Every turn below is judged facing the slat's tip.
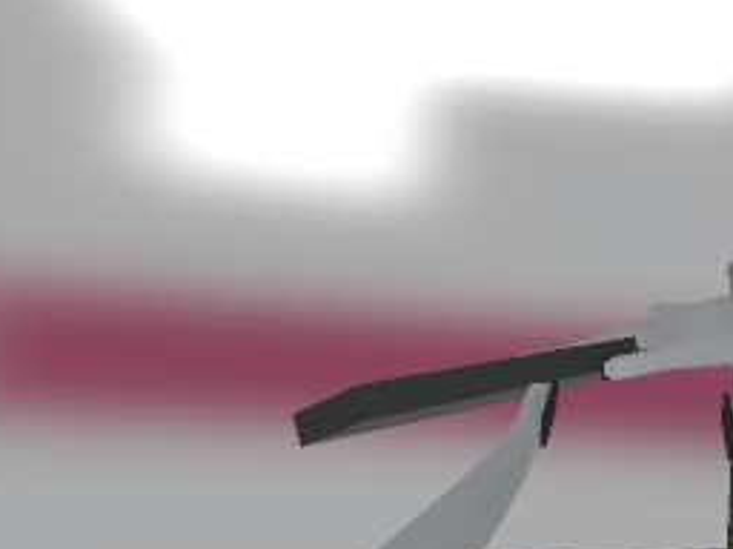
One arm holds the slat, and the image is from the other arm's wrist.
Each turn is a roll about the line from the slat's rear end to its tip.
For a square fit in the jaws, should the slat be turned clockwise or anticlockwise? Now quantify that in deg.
Clockwise, 17 deg
